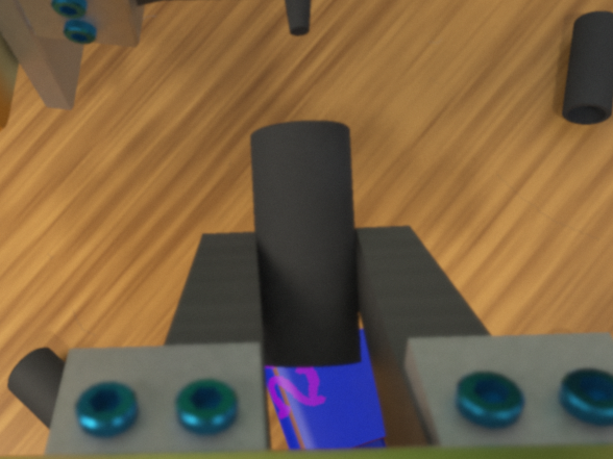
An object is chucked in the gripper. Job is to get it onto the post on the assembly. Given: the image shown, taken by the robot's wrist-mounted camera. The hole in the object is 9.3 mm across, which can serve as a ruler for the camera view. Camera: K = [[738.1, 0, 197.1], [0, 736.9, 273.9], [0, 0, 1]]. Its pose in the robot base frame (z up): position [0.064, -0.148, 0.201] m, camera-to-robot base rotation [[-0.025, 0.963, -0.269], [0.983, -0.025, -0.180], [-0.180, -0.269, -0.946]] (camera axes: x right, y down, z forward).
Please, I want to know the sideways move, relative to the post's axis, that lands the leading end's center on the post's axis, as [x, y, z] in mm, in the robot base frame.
[0.2, 0.7, 1.6]
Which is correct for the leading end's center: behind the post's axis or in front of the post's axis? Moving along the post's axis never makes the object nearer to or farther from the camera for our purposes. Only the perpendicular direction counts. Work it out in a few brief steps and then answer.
Leading end at [299, 131], post at [299, 31]
Gap along the axis ≈ 12.1 mm
Pushed straight on, it lands at [294, 38]
Its miss has a component of 6.1 px away from the viewer
Scale that way ≈ 3.84 px/mm
Offset = 6.1 / 3.84 = 1.6 mm
=> behind
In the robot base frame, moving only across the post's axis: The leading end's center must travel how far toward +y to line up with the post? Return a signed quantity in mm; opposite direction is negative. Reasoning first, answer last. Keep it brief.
Move to the right ≈ 0.6 mm, along [-0.03, 1.00, -0.02]
Move away from the viewer ≈ -1.6 mm, along [-0.12, -0.03, -0.99]
y: 0.6 × 1.0 + -1.6 × -0.03 = 0.6 mm
=> 0.6
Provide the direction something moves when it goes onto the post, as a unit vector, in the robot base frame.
[-0.99, -0.03, 0.12]
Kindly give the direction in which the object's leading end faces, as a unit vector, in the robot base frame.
[-0.97, -0.02, 0.25]
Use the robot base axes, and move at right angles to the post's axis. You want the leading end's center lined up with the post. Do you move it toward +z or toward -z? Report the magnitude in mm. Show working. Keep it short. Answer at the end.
Move to the right ≈ 0.6 mm, along [-0.03, 1.00, -0.02]
Move away from the viewer ≈ -1.6 mm, along [-0.12, -0.03, -0.99]
z: 0.6 × -0.02 + -1.6 × -0.99 = 1.6 mm
=> +z, 1.6 mm
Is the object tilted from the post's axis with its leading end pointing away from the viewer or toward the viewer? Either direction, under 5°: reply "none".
toward
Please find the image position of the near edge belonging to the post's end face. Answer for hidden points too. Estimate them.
[299, 26]
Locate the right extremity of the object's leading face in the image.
[349, 127]
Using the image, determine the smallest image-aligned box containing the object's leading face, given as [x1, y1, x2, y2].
[250, 119, 349, 141]
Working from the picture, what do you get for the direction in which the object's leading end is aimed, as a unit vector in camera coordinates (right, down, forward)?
[-0.04, -1.00, 0.03]
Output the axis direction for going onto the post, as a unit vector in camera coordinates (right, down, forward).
[-0.03, -0.99, 0.16]
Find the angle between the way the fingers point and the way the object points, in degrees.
52°
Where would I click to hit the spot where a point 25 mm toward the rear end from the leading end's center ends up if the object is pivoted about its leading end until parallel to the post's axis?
[309, 336]
